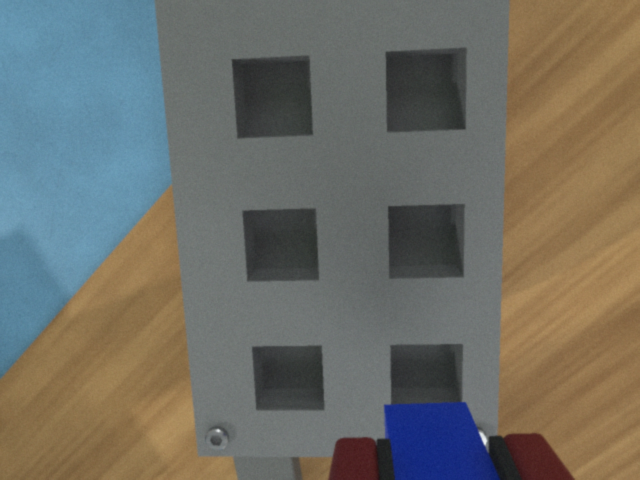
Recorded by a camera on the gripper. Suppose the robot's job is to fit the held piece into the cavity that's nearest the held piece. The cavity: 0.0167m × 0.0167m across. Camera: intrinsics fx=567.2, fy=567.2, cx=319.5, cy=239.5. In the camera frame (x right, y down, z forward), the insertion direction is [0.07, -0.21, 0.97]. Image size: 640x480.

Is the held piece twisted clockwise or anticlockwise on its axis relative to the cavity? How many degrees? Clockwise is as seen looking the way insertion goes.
1.0 deg anticlockwise

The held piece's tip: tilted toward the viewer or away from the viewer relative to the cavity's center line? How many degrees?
0.4 deg away

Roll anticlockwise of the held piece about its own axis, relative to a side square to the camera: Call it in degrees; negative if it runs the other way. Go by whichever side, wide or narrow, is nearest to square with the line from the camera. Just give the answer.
-11.9

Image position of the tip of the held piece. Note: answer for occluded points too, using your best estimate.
(425, 438)

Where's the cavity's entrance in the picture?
(426, 377)

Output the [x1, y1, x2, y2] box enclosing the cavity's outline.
[390, 343, 462, 410]

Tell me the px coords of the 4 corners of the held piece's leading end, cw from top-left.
(387, 405), (461, 403), (462, 470), (389, 472)

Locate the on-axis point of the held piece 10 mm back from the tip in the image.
(432, 469)

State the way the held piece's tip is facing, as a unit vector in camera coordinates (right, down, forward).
[0.04, -0.20, 0.98]

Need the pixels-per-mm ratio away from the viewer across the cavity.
3.9

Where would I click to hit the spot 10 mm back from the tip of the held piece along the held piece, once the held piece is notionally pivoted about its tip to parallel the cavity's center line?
(431, 469)

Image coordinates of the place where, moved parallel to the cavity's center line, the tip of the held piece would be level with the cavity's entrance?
(413, 381)

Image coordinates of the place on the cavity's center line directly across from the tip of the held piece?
(440, 434)
